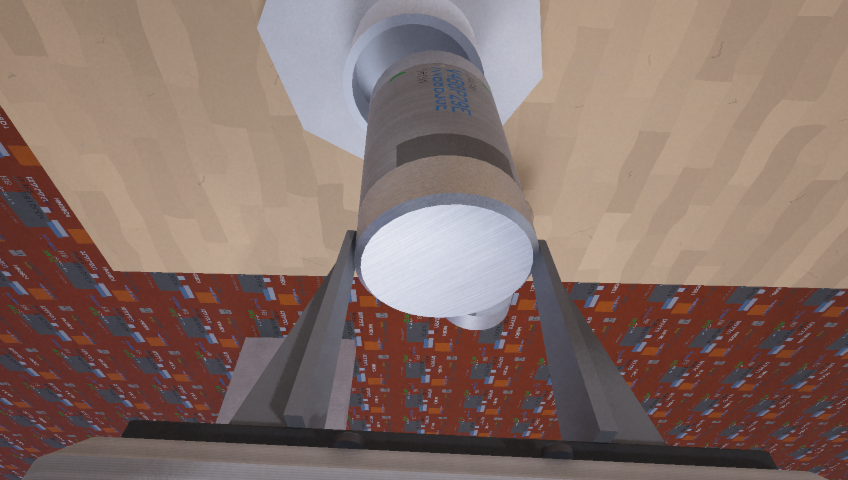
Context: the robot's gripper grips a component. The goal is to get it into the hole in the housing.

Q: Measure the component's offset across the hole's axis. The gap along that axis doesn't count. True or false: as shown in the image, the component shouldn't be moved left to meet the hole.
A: False

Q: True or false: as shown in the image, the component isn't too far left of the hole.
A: True

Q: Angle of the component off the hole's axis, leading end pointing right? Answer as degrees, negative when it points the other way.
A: -2

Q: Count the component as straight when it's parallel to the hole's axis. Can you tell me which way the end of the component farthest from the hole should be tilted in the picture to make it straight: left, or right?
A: Left

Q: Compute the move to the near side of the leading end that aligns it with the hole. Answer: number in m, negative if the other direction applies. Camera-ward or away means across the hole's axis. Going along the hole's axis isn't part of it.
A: 0.0040

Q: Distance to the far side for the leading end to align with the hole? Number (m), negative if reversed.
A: -0.0040

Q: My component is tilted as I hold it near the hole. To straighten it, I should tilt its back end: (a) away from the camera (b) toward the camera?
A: b
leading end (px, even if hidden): (431, 110)
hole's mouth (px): (413, 90)
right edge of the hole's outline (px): (475, 90)
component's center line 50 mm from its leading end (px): (438, 184)
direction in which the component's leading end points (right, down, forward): [-0.04, -0.72, 0.69]
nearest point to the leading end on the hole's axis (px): (413, 101)
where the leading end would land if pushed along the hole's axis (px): (430, 99)
